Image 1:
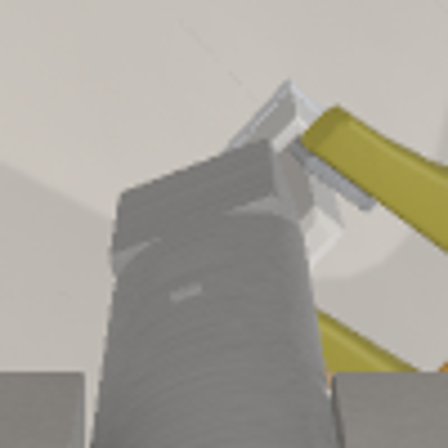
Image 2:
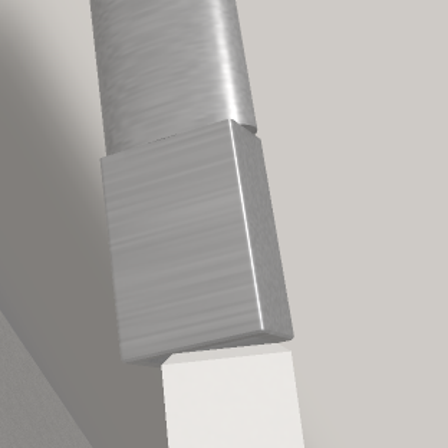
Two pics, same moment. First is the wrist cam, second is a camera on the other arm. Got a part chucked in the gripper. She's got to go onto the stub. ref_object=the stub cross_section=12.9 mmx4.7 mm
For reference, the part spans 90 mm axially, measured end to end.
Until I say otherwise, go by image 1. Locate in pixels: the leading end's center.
[208, 204]
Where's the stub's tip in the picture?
[291, 262]
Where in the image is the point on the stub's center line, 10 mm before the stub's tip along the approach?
[295, 284]
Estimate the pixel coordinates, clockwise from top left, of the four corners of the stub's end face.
[316, 221], [331, 235], [267, 302], [252, 288]
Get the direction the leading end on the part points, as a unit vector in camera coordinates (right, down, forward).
[0.00, -0.38, 0.92]
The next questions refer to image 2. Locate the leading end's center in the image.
[208, 351]
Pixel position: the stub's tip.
[224, 350]
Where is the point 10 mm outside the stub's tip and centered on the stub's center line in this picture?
[213, 255]
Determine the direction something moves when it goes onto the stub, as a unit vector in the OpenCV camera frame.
[0.11, 0.92, -0.38]
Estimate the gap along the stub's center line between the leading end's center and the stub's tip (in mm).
2.2
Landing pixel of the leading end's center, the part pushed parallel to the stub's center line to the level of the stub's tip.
[210, 371]
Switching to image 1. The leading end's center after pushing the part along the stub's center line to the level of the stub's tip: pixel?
[208, 200]
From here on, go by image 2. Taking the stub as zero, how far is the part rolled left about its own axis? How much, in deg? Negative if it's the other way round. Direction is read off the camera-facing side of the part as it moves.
26.9
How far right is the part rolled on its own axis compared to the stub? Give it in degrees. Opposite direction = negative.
-26.9
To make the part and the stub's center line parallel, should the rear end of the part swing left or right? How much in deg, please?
1.8 degrees right
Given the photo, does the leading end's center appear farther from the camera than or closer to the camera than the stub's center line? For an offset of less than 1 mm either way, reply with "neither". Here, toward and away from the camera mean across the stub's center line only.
farther
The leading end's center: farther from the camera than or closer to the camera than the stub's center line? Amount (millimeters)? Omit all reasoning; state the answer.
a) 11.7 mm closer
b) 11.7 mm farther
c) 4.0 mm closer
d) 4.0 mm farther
b
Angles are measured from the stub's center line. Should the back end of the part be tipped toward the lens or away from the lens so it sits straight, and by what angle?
Away from the lens, 1.8°
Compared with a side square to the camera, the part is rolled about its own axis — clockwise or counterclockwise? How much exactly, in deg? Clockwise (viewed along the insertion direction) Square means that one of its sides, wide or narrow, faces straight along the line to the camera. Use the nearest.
24.1 degrees clockwise
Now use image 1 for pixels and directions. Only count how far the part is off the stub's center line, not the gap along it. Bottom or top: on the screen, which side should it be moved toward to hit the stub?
bottom
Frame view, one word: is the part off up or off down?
up
